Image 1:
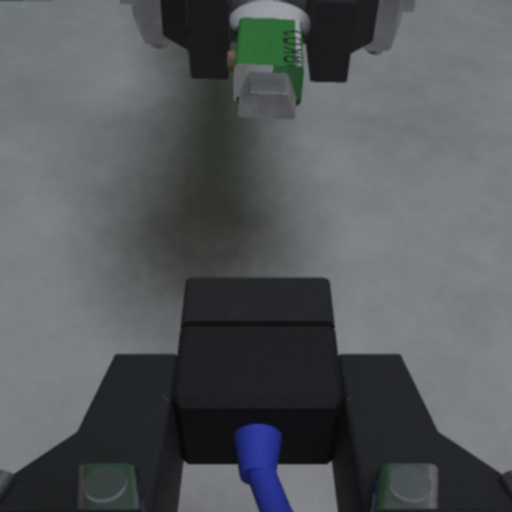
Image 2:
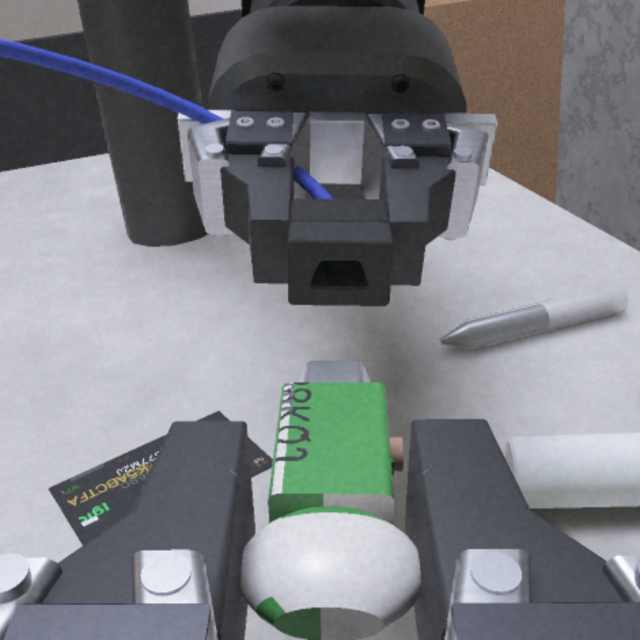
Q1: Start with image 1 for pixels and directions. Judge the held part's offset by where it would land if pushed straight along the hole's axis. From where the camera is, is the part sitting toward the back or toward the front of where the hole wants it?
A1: front
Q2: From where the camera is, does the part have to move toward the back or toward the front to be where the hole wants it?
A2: back
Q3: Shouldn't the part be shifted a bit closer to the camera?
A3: No
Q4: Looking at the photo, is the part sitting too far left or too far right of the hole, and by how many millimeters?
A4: Too far right, 2.2 mm
